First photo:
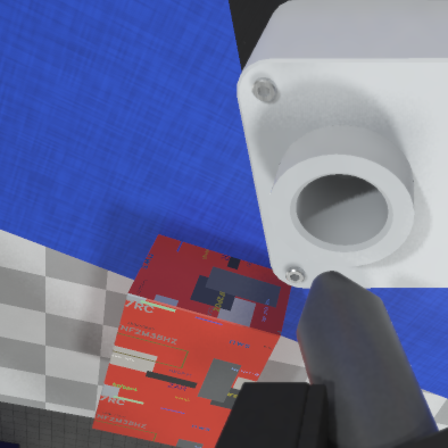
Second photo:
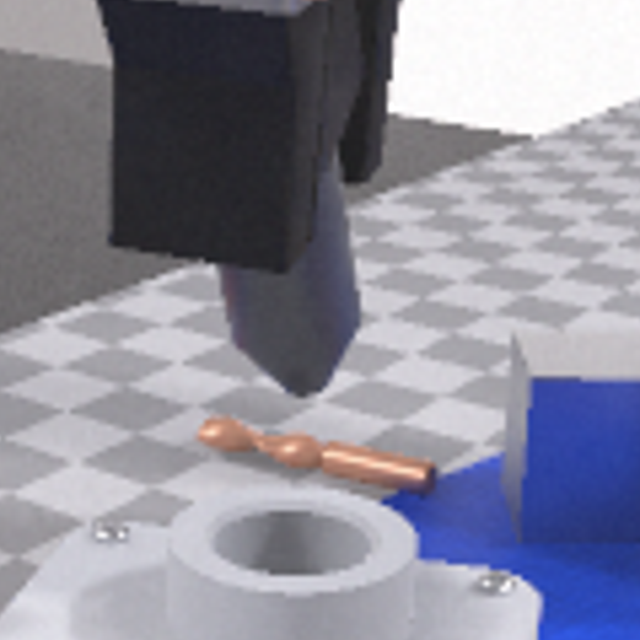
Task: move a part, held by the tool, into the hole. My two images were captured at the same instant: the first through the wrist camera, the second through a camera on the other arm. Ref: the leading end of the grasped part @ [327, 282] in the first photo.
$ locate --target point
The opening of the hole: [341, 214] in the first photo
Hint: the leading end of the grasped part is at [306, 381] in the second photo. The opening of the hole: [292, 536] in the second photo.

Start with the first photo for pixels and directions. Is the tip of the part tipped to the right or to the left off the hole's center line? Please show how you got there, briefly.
Tip at [327, 282]
20 mm back along its center line: [365, 389]
If it were straight, that would be at [310, 391]
The difference has a component of 54.7 px to the right
At about 7.41 px/mm, that's 54.7 / 7.41 = 7.4 mm
Its rear end leans asin(7.4 / 20) = 22° that way, so its tip points to the left
Answer: left

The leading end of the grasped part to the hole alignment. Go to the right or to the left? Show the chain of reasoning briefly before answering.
Tip at [327, 282], hole at [341, 214]
Gap along the axis ≈ 18.0 mm
Pushed straight in, it lands at [337, 211]
Its miss has a component of 4.4 px to the left
Scale that way ≈ 5.37 px/mm
Offset = 4.4 / 5.37 = 0.8 mm
Answer: right

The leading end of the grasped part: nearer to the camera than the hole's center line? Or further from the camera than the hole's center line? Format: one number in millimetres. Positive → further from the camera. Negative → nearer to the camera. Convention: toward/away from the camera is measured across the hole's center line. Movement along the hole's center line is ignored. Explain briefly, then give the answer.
The first photo: tip at [327, 282], hole at [341, 214]
The second photo: tip at [306, 381], hole at [292, 536]
Let g be the gap along the axis, d the offset away from the first photo's camera, and s the offset to the right in the first photo
s ≈ -0.8 mm
In the first photo it looks 11.1 mm out along the axis: 0.64 g + 0.77 d = 11.1
In the second photo it looks 0.9 mm across the axis (right is positive): -0.92 d - 0.4 s = 0.9
Solving: g = 18.1 mm, d = -0.6 mm
Answer: -0.6

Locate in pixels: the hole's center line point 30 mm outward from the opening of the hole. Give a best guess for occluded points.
[323, 346]

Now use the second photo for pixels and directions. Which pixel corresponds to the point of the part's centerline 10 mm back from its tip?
[293, 307]

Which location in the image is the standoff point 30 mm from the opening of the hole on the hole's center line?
[301, 274]

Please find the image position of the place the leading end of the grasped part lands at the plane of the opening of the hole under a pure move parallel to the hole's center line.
[300, 534]

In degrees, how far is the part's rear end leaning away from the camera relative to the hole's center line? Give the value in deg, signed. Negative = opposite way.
-20

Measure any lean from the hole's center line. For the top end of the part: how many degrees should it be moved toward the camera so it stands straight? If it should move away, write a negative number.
-20°

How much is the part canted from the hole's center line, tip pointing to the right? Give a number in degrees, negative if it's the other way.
9

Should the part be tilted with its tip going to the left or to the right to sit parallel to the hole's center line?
left

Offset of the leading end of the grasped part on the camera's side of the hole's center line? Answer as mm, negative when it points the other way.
-0.5
